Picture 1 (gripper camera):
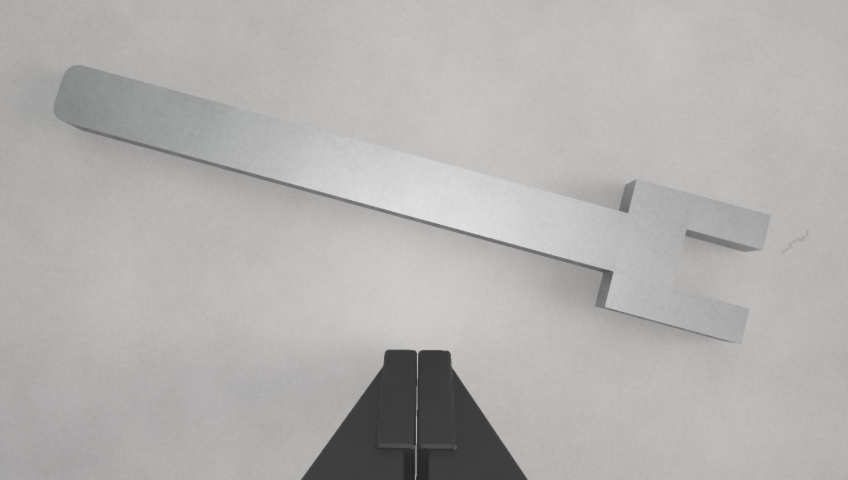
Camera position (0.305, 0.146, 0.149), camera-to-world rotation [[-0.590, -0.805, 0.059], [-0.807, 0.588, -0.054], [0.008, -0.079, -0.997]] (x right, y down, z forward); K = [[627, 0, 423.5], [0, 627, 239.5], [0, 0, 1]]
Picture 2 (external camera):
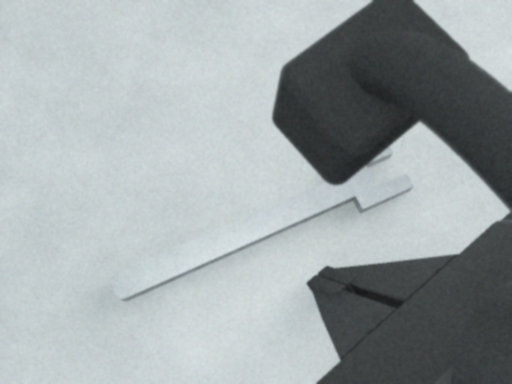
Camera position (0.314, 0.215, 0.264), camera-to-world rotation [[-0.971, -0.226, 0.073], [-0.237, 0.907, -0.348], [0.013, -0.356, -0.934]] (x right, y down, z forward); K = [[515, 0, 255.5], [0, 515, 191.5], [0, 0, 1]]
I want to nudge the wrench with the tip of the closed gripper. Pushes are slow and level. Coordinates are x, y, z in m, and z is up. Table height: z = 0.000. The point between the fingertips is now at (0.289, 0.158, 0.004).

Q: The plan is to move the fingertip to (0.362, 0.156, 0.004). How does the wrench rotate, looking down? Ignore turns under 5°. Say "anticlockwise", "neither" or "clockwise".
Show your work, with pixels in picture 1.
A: The push goes from (417, 376) to (242, 116).
In picture 1, it goes mostly up.
The center of mass is at (436, 195).
The push's line passes left of the center of mass.
Pushing up, left of the center of mass, turns it clockwise.
Answer: clockwise
